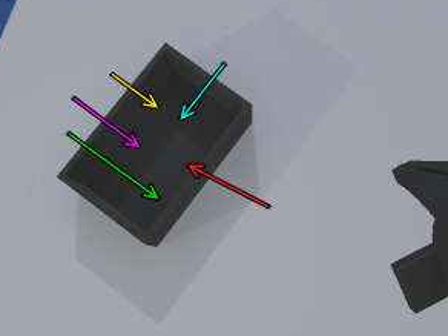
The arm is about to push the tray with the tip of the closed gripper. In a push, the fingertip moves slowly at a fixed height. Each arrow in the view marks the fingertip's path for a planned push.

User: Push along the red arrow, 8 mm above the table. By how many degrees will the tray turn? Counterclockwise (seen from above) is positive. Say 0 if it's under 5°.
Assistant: 0
